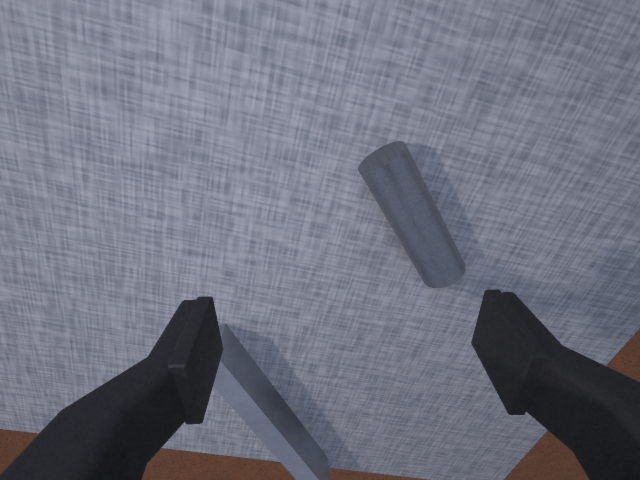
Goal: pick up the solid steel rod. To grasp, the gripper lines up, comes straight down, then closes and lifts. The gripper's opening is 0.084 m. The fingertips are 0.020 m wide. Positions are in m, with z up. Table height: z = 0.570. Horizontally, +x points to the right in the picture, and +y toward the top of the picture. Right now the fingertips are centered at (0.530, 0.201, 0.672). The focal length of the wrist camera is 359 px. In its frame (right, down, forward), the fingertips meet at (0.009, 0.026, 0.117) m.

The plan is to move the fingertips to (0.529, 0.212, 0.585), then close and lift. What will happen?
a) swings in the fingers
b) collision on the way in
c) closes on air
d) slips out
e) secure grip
b

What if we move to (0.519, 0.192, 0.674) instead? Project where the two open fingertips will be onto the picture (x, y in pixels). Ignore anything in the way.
(190, 351) and (443, 344)

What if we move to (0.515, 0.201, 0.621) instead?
(211, 245) and (399, 241)

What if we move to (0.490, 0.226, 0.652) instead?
(101, 230) and (352, 224)
